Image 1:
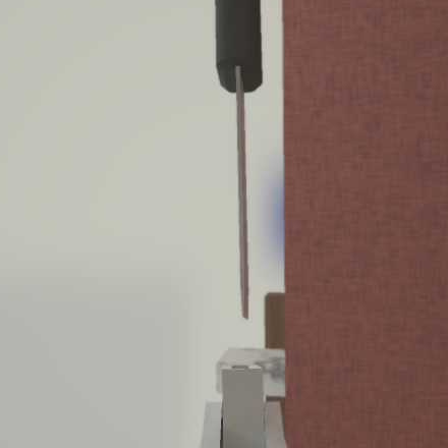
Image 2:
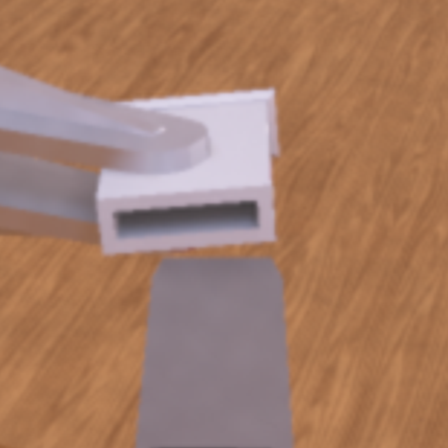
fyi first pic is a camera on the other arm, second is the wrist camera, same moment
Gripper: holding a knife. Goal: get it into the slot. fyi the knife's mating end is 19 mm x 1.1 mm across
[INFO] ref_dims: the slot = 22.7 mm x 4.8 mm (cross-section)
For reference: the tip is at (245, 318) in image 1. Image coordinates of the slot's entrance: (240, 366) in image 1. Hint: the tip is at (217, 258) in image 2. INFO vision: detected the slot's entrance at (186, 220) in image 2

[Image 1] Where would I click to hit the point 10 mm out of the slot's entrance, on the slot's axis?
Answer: (240, 327)
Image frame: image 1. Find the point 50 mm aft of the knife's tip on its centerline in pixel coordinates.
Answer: (241, 135)
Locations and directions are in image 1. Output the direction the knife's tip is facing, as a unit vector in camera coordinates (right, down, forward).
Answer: [0.02, 0.99, -0.15]
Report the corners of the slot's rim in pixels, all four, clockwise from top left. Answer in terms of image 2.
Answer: (112, 211), (257, 199), (259, 228), (116, 240)
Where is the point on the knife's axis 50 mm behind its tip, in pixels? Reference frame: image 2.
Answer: (214, 420)
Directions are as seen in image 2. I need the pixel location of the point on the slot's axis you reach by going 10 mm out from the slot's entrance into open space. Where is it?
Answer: (184, 245)
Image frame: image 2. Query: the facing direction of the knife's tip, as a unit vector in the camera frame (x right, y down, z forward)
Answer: [0.03, -0.42, 0.91]
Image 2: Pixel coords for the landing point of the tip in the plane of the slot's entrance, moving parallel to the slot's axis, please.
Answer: (218, 226)
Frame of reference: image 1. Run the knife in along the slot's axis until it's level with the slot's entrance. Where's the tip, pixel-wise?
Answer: (246, 366)
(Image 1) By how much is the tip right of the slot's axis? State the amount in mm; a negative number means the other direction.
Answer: 1.4
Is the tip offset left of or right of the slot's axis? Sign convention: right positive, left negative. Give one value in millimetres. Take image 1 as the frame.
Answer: 1.4
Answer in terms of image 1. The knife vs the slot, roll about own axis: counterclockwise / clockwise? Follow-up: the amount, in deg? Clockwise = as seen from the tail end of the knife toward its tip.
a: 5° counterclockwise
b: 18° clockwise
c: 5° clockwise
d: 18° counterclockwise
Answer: c
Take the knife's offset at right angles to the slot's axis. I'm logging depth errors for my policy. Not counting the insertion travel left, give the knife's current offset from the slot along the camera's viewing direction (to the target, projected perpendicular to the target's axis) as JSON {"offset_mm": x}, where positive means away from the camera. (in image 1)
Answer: {"offset_mm": 4.9}
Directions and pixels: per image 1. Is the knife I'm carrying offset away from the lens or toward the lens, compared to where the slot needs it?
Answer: It's offset away from the lens.
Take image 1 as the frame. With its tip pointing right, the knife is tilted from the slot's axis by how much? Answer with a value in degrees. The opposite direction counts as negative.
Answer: 0
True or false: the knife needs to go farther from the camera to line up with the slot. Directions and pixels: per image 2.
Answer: False
